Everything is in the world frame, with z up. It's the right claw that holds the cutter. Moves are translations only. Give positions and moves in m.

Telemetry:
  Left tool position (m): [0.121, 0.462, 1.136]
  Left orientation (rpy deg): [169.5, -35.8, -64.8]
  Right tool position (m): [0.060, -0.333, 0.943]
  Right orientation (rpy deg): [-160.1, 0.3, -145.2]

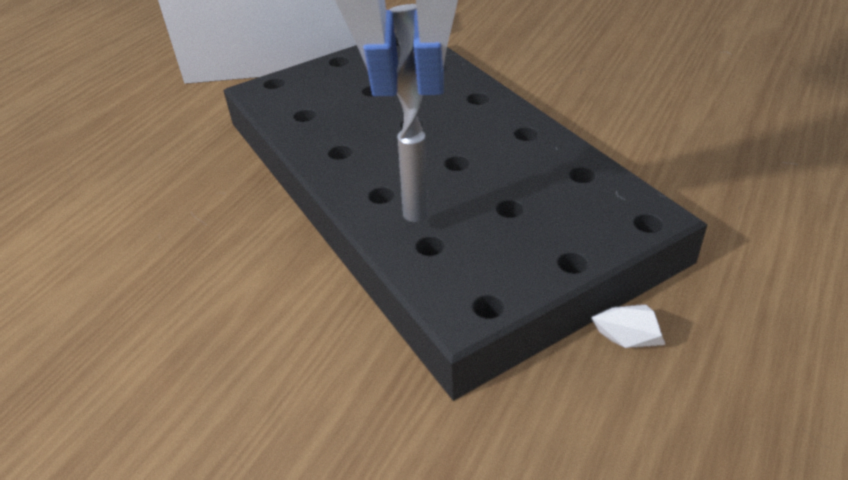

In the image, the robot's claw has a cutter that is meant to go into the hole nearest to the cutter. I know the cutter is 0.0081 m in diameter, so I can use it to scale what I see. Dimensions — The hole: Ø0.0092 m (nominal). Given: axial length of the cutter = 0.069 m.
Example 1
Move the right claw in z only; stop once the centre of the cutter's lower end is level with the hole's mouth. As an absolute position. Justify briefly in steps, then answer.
Now at [0.060, -0.333, 0.943]
Move by [0.000, 0.000, -0.006]
x: 0.060 + 0.000 = 0.060
y: -0.333 + 0.000 = -0.333
z: 0.943 - 0.006 = 0.937
Answer: [0.060, -0.333, 0.937]
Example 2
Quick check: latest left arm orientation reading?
[169.5, -35.8, -64.8]
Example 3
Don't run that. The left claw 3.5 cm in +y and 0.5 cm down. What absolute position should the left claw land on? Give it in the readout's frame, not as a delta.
[0.121, 0.497, 1.131]
